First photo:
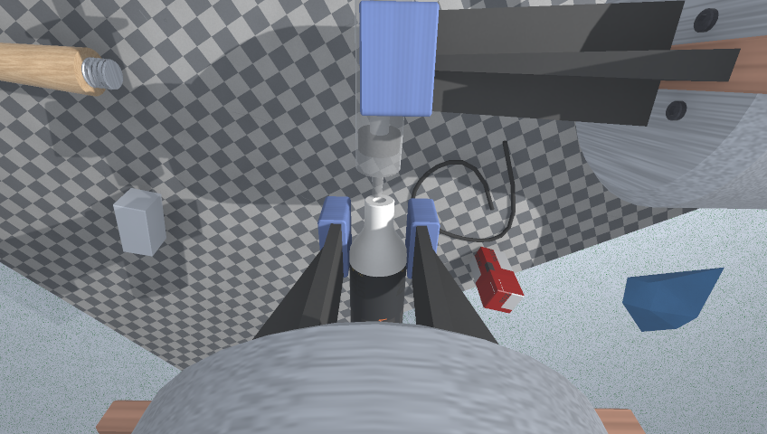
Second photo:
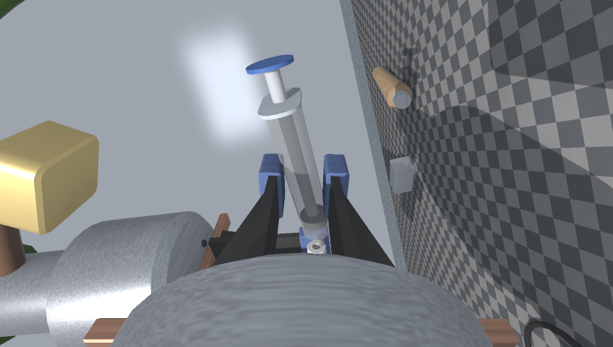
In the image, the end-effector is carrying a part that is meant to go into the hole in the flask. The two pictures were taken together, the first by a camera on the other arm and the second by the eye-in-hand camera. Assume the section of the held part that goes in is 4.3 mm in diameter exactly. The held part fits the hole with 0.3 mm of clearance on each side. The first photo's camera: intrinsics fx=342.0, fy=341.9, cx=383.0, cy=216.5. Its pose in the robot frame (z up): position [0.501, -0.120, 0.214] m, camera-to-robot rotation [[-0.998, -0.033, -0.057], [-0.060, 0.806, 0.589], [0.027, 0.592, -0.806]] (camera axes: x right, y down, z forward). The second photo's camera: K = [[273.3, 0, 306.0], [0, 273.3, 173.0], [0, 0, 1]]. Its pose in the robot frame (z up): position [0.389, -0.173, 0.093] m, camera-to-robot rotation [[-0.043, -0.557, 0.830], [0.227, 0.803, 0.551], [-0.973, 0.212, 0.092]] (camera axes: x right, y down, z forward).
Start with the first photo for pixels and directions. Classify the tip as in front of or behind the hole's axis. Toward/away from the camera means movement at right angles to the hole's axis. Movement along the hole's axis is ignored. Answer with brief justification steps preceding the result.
The first photo: tip at x=376, y=195, hole at x=379, y=199
The second photo: tip at x=321, y=244, hole at x=316, y=246
Let g be the gap along the axis, d the offset away from the first photo's camera, and s the offset to the right in the first photo
s ≈ -1.0 mm
In the first photo it looks 1.7 mm out along the axis: 0.91 g + 0.42 d = 1.7
In the second photo it looks 3.2 mm across the axis (right is positive): 1.0 d - 0.02 s = 3.2
Solving: g = 0.4 mm, d = 3.2 mm
=> Behind

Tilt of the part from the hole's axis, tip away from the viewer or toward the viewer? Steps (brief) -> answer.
If it were straight, the part would be seen about 66° from end-on
It's seen about 58° from end-on
Its tail end leans 66 - 58 = 8° toward the viewer, so its tip points away from the viewer
=> Away

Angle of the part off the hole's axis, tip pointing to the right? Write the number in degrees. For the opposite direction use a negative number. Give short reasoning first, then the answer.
Tip at x=376, y=195
20 mm back along its center line: x=378, y=144
If it were straight, that would be at x=378, y=141
The difference has a component of 0.9 px to the right
At about 2.97 px/mm, that's 0.9 / 2.97 = 0.3 mm
Its tail end leans asin(0.3 / 20) = 1° that way, so its tip points to the left
=> -1
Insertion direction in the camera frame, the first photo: [-0.03, 0.89, 0.46]
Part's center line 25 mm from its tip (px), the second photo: x=312, y=212
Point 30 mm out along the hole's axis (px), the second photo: x=313, y=205
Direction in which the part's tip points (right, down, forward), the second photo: [0.22, 0.81, 0.54]
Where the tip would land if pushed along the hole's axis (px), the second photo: x=321, y=244
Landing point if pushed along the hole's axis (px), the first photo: x=376, y=196

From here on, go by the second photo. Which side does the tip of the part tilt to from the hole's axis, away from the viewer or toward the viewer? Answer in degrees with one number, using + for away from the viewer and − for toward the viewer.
1

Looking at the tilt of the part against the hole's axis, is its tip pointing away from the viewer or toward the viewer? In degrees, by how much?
1 degree away
